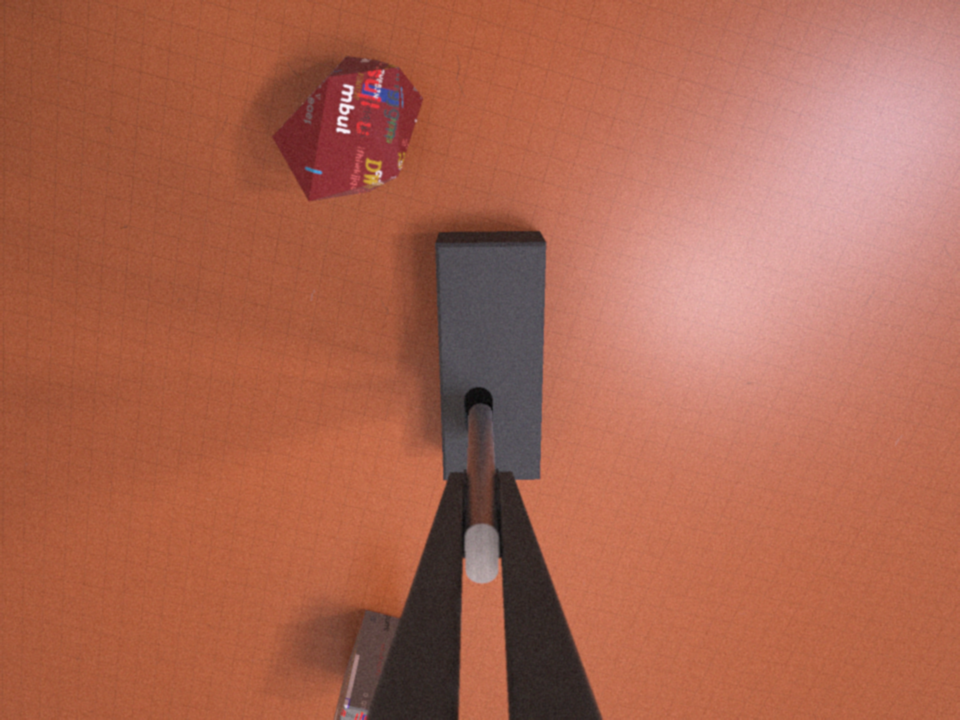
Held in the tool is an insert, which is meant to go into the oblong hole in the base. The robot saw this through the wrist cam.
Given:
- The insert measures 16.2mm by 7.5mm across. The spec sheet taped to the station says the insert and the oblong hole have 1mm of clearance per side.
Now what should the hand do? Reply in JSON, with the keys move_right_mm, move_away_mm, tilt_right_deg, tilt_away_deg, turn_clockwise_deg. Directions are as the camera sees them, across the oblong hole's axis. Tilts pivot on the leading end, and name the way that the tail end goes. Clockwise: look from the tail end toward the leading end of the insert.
{"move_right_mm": -0.6, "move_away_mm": -0.7, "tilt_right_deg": 0, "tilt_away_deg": 0, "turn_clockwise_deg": 0}

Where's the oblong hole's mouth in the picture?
(478, 412)

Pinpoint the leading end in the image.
(480, 426)

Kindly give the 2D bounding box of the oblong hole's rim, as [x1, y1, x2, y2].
[464, 387, 493, 436]

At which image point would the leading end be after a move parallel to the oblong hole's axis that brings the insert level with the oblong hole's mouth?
(480, 413)

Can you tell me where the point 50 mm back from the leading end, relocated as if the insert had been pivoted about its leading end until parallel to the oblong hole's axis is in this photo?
(481, 516)
